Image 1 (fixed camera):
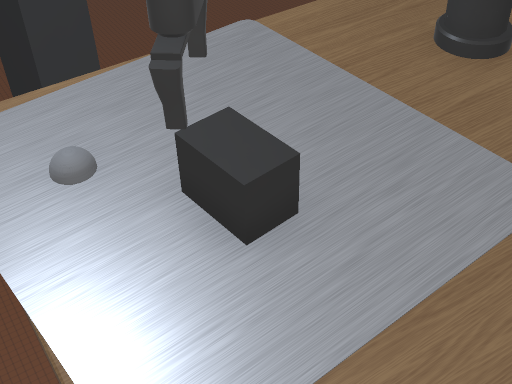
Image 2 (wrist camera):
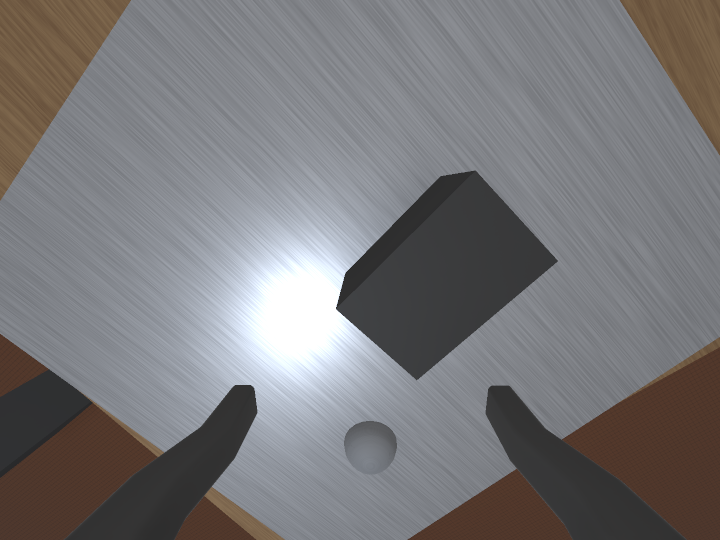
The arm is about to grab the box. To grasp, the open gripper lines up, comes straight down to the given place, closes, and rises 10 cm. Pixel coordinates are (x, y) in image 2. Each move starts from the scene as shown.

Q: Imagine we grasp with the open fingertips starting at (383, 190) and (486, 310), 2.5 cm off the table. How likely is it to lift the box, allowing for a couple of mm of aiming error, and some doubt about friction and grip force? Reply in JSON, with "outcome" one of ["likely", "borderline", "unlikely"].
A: {"outcome": "likely"}

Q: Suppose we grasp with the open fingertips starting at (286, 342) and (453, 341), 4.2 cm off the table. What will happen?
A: It slips out as the fingers close.

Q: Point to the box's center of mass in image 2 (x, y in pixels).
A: (429, 268)

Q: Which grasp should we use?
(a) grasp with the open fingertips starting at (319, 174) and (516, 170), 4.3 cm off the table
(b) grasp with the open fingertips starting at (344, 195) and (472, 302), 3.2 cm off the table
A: (b)

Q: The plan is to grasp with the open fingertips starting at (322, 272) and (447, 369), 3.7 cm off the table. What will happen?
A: It's held firmly, and lifts cleanly.

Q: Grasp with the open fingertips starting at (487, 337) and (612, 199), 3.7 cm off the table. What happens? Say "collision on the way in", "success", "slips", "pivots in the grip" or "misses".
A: misses
